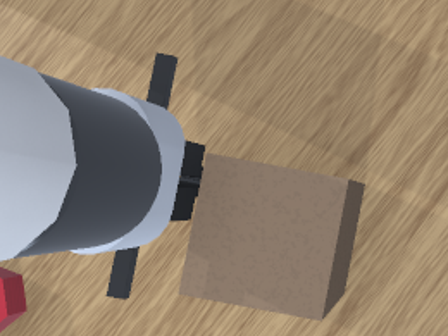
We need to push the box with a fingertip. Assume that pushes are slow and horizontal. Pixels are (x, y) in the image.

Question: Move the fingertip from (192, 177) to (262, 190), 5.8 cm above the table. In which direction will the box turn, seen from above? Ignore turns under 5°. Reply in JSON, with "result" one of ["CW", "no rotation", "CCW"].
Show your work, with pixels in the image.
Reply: In the image, it goes mostly right.
The center of mass is at (284, 231). Projected to the push's height, it's at (280, 232).
The push's line passes above the center of mass.
Pushing right, above the center of mass, turns it clockwise.
Answer: {"result": "CW"}
